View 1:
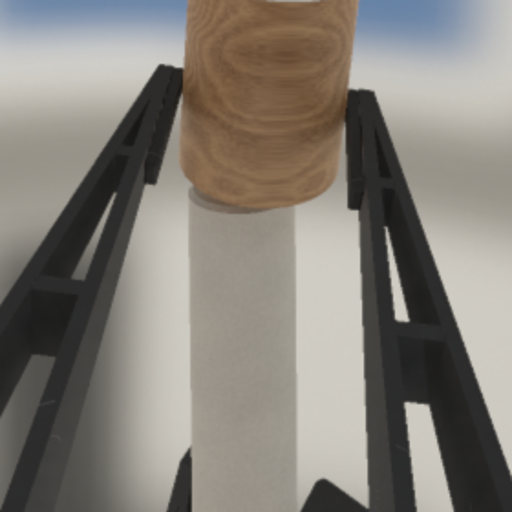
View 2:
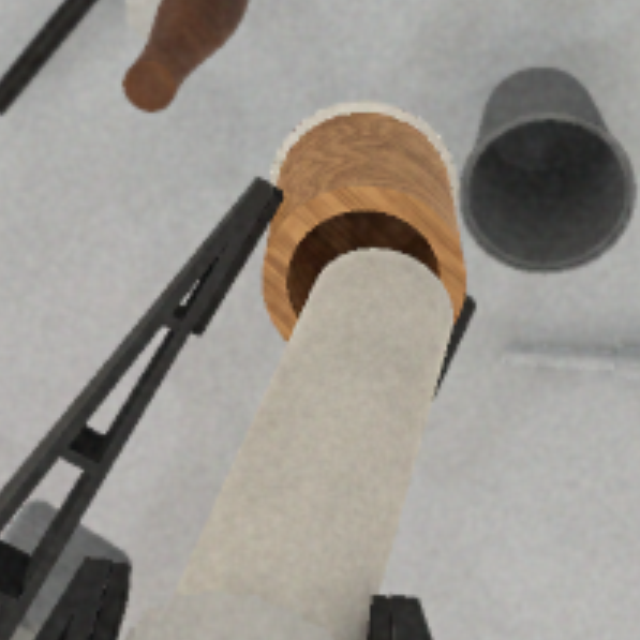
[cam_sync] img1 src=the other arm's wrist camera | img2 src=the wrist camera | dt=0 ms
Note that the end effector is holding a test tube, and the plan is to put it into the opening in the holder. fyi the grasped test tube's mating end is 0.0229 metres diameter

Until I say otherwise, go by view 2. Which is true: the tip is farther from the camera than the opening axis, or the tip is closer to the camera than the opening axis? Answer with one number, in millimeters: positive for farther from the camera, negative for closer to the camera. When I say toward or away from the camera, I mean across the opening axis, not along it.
1
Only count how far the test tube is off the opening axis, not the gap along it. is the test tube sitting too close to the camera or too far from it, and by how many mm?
too far from the camera, 1 mm
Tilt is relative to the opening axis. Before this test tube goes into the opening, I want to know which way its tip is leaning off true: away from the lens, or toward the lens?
Toward the lens
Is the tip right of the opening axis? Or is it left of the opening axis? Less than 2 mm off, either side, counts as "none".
Right
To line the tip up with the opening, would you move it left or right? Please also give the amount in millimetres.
Left, 3 mm
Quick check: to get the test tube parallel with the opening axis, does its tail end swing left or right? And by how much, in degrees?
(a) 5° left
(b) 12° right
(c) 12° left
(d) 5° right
b
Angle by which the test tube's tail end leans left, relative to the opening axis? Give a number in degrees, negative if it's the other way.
12
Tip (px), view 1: x=241, y=185
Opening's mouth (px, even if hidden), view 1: x=258, y=156
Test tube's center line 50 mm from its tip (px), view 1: x=244, y=412
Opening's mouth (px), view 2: x=363, y=282
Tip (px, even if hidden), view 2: x=382, y=308
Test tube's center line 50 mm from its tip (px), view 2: x=309, y=509
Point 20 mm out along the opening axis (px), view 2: x=363, y=334
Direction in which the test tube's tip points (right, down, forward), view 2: [0.25, -0.49, 0.83]
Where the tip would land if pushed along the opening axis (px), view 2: x=381, y=288
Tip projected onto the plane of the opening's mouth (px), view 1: x=244, y=153
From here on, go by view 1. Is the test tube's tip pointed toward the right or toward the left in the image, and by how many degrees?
Toward the left, 5°
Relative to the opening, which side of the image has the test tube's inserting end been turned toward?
Left
